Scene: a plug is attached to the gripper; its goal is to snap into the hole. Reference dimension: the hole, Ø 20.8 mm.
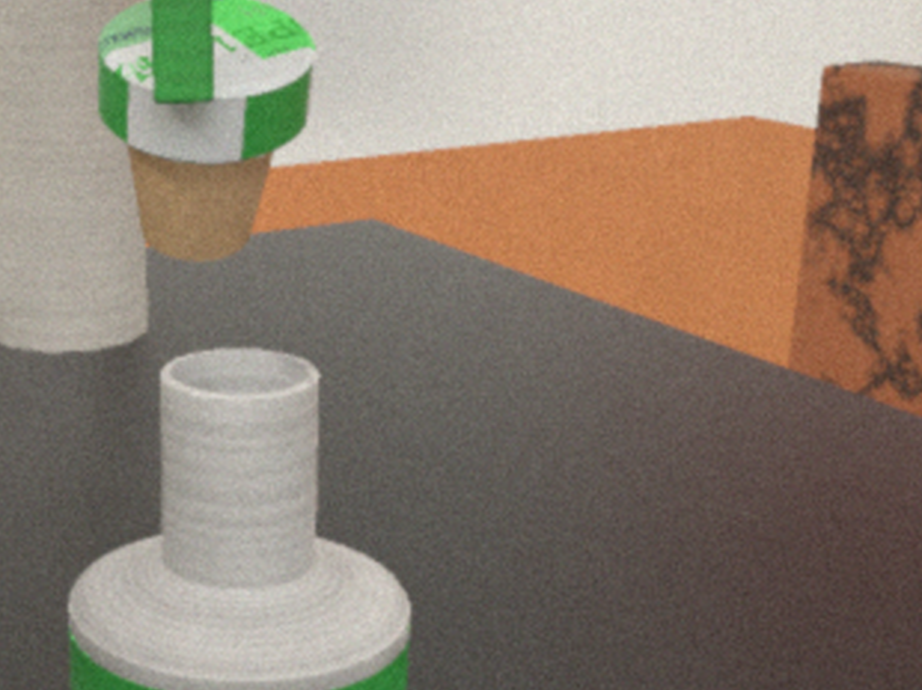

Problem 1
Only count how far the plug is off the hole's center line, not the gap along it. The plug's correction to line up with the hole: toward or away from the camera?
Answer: Away

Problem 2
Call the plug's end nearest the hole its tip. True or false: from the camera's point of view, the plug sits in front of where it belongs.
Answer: True

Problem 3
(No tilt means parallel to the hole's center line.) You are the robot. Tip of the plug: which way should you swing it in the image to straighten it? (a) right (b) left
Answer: a

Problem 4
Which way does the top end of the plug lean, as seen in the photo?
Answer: Right

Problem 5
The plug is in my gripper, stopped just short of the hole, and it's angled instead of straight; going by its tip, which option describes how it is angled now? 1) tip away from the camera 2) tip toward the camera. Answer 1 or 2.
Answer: 1

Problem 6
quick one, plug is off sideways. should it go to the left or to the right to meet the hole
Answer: to the right
